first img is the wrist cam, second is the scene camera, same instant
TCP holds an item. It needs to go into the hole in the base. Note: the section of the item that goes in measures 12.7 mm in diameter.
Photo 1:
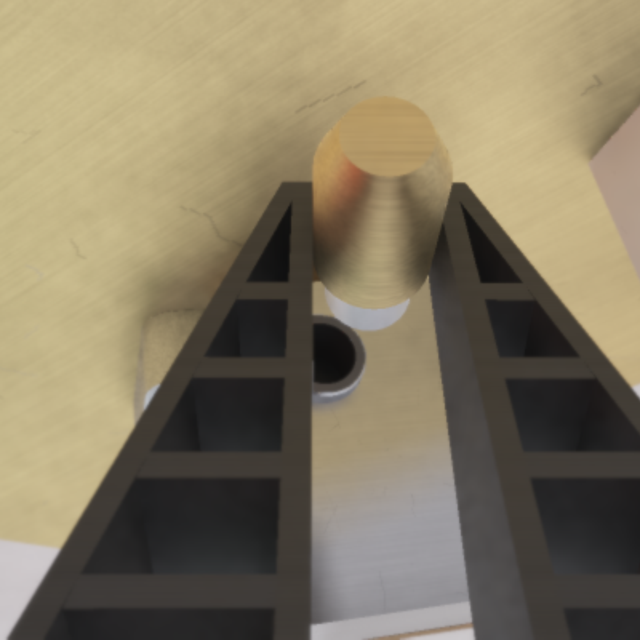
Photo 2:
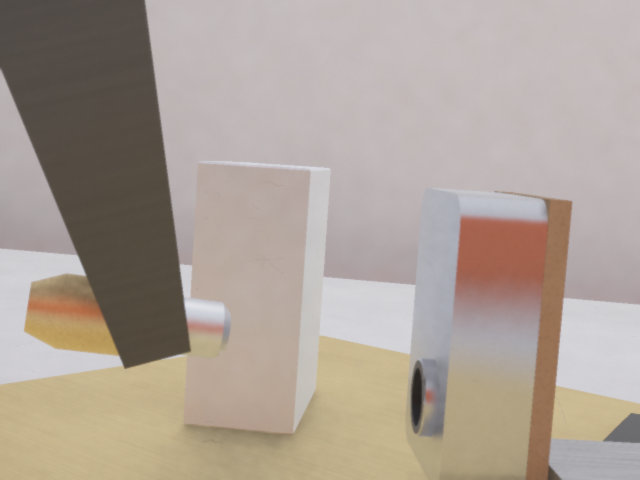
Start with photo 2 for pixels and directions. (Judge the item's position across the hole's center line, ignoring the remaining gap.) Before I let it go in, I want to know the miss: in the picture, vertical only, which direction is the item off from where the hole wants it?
Up
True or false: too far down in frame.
False
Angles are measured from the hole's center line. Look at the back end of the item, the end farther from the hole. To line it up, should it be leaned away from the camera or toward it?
Away
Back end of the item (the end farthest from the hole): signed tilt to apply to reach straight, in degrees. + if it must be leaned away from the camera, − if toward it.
12°
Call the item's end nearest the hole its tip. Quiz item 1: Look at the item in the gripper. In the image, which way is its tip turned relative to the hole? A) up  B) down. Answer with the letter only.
B
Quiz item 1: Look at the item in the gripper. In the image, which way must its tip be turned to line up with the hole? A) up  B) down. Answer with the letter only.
A
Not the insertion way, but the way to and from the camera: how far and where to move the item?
6.8 mm farther from the camera
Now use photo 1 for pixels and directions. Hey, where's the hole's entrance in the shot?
[322, 353]
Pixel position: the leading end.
[366, 295]
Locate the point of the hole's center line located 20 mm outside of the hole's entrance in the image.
[342, 301]
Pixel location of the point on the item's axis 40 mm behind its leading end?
[385, 151]
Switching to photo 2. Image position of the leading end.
[226, 331]
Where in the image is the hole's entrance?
[416, 396]
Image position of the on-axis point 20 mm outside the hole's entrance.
[331, 392]
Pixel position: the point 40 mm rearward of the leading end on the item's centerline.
[43, 308]
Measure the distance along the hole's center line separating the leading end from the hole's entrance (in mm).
45.1 mm
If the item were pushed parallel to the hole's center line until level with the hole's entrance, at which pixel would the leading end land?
[424, 342]
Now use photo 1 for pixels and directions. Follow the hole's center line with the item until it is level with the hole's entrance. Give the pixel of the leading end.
[314, 419]
